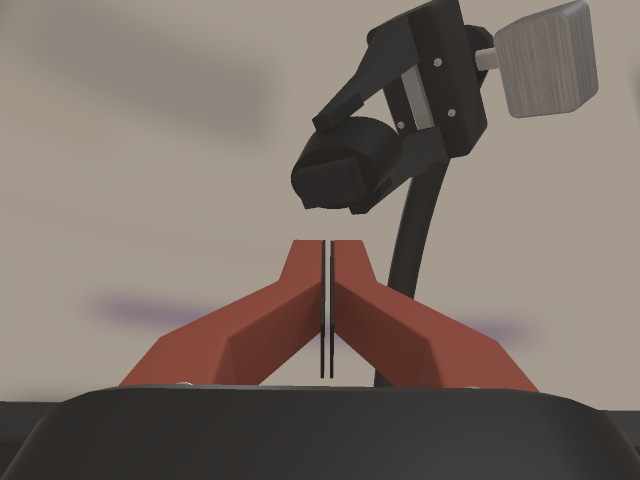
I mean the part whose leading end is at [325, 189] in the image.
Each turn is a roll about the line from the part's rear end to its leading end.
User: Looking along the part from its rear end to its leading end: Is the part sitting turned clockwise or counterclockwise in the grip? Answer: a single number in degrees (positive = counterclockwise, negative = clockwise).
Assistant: +3
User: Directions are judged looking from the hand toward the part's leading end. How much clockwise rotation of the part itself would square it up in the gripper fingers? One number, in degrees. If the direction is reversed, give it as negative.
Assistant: +3
